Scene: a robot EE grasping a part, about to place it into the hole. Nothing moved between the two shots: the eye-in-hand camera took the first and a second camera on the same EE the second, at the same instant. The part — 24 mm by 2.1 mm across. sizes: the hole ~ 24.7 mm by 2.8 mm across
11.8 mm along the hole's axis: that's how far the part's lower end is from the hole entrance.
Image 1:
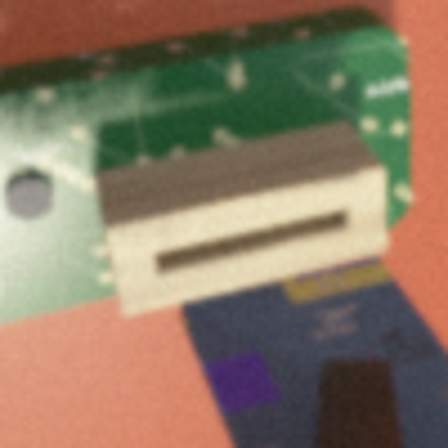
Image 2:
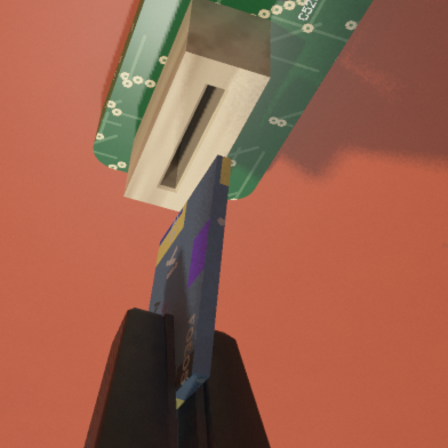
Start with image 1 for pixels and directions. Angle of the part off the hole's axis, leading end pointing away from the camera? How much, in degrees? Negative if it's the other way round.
-2
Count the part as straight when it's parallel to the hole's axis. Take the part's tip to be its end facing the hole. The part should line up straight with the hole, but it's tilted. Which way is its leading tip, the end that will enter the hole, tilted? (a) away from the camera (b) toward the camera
b
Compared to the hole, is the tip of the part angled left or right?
Left.
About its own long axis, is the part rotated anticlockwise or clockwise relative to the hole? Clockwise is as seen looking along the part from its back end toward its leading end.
Clockwise
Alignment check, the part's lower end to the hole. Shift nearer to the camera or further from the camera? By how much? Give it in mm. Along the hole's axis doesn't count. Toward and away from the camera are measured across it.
1 mm further
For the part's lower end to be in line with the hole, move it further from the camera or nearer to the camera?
Further
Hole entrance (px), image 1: x=255, y=240
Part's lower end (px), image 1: x=281, y=284
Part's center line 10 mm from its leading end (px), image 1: x=311, y=337
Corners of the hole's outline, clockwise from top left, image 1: x=155, y=254, x=348, y=209, x=349, y=227, x=158, y=273
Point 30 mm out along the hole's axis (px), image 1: x=332, y=398
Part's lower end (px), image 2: x=193, y=202
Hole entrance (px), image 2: x=190, y=142
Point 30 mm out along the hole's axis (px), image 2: x=172, y=305
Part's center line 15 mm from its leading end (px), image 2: x=181, y=290
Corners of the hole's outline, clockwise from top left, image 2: x=207, y=86, x=225, y=91, x=175, y=190, x=159, y=186
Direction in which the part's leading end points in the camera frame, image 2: [0.13, -0.72, 0.68]
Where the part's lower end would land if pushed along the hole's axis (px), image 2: x=198, y=145
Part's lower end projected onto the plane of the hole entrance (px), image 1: x=255, y=230
